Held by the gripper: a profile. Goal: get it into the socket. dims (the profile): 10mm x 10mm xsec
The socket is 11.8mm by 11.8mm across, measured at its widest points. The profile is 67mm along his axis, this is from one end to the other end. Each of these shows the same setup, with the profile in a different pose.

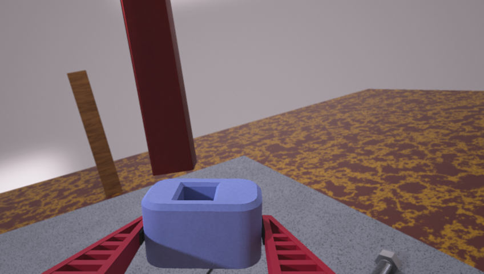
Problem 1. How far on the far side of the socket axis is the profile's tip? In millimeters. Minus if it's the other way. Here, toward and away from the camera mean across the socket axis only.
-20.1
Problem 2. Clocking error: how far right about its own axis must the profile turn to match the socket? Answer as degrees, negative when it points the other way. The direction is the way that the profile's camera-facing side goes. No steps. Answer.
-4
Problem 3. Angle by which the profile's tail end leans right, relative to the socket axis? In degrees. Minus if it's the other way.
-6
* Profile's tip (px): [176, 168]
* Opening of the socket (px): [197, 190]
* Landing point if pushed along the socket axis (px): [179, 223]
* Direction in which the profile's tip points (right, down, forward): [0.14, 0.98, 0.15]

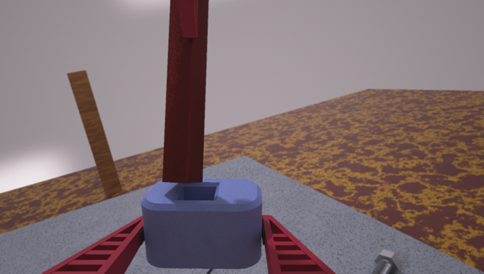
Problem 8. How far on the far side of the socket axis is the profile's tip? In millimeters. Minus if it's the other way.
2.2
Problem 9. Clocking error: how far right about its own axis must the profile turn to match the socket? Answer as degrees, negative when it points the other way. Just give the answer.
23
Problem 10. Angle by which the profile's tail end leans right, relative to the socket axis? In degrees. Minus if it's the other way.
5
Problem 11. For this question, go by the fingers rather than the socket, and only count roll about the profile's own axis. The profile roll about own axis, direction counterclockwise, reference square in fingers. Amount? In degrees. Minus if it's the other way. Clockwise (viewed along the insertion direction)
-23
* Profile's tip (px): [182, 182]
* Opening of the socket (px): [197, 190]
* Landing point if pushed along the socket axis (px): [183, 189]
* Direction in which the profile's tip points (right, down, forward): [-0.02, 1.00, -0.08]

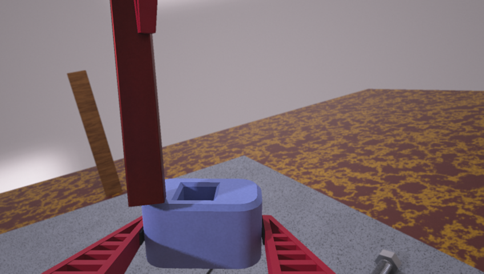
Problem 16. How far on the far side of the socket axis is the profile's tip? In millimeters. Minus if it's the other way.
-7.6
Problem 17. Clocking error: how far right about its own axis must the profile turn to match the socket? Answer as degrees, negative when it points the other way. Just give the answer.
-12
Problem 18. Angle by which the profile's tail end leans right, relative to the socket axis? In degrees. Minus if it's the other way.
-1
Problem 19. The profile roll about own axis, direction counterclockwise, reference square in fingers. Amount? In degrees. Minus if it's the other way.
-18
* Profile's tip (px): [148, 201]
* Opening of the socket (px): [197, 190]
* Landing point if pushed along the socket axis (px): [148, 206]
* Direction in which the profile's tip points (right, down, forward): [0.08, 1.00, 0.04]

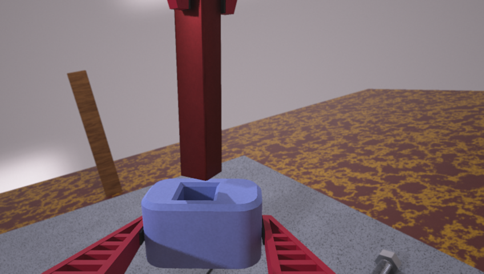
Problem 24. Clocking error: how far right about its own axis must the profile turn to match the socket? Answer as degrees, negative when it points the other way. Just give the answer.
25
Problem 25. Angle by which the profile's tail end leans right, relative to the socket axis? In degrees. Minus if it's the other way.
1
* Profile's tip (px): [201, 173]
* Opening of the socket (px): [197, 190]
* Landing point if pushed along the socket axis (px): [202, 190]
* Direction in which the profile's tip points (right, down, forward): [-0.01, 0.97, 0.26]

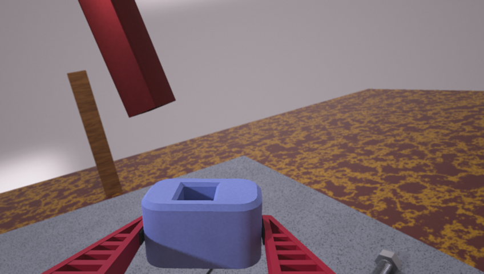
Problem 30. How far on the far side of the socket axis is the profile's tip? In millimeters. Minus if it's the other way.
-9.3
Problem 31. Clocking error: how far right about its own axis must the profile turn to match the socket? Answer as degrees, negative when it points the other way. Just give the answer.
17
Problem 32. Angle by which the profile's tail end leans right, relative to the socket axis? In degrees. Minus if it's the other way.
-19
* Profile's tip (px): [153, 108]
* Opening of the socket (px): [197, 190]
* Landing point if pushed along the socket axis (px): [160, 207]
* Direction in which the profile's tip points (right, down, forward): [0.36, 0.92, 0.14]

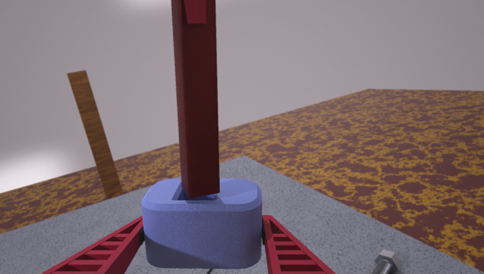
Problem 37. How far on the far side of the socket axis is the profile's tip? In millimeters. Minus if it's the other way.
-4.0
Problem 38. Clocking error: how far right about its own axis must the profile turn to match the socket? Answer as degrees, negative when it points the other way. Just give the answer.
-26
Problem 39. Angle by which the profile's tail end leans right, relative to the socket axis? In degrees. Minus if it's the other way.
0
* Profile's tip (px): [200, 189]
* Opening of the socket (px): [197, 190]
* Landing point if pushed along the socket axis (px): [200, 195]
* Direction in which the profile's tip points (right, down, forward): [0.00, 0.96, 0.26]

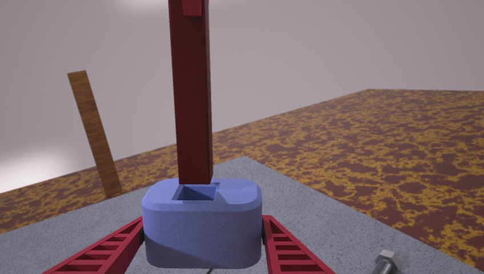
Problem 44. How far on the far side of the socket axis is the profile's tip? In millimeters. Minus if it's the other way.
0.0
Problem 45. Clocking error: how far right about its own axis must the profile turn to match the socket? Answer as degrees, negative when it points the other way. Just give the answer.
0
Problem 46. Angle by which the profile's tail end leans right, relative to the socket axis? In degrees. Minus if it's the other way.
0
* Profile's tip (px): [196, 178]
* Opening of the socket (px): [197, 190]
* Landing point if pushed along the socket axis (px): [197, 190]
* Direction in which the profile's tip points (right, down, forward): [0.00, 0.96, 0.26]

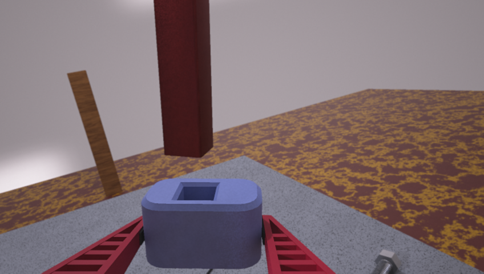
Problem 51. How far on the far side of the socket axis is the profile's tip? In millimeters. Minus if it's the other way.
-18.4
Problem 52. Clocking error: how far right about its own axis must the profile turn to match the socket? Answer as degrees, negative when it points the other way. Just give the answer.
12
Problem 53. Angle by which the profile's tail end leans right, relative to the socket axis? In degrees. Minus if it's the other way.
0
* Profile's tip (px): [189, 150]
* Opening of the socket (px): [197, 190]
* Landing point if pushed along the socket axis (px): [192, 219]
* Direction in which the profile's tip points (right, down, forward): [0.00, 0.96, 0.26]
